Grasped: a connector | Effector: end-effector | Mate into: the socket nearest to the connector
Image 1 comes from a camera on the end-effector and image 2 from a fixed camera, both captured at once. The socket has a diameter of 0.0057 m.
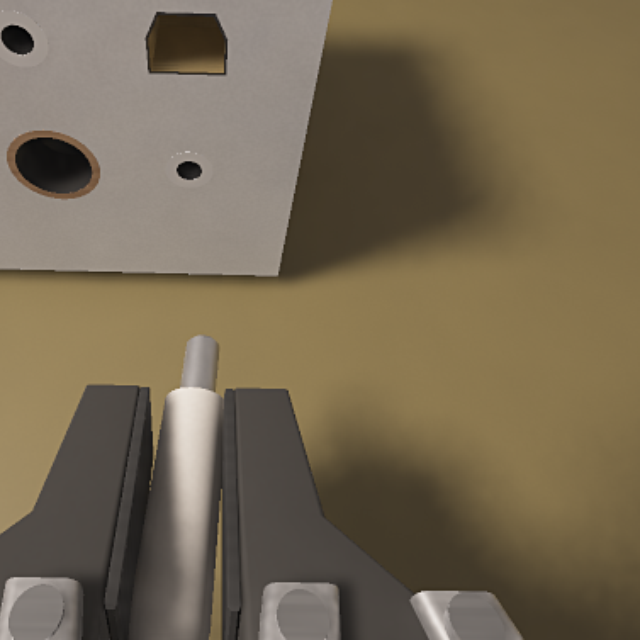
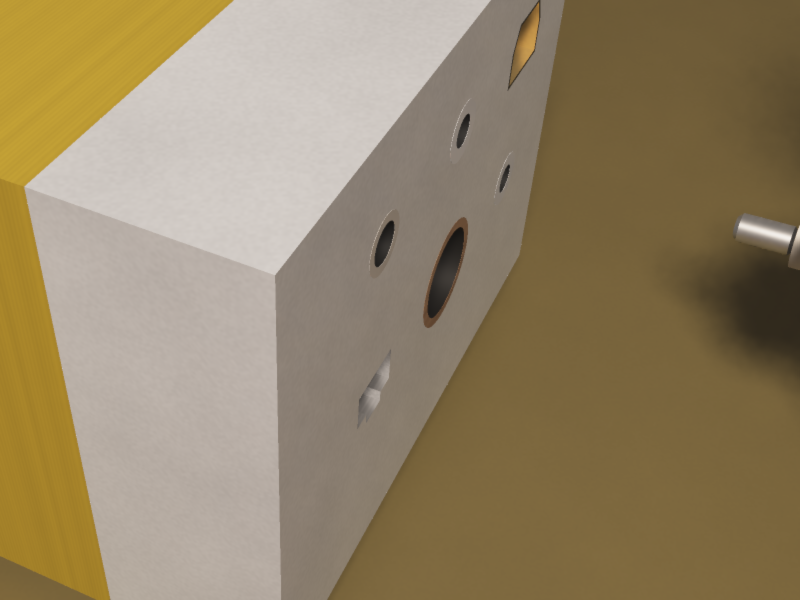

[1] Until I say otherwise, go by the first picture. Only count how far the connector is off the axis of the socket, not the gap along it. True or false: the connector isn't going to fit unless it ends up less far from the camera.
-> False
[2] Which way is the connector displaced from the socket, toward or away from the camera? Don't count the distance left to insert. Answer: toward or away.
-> toward
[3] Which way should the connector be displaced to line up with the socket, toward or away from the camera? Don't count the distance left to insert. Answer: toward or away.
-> away
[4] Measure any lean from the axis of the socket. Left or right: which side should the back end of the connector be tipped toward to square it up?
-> Right
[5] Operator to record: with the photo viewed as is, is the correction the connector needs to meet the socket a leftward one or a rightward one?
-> Leftward
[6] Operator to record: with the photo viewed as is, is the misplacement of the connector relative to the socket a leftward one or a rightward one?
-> Rightward
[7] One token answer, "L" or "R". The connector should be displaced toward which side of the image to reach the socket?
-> L
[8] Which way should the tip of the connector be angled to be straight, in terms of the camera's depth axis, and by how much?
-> Toward the camera, 6°
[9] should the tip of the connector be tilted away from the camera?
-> no
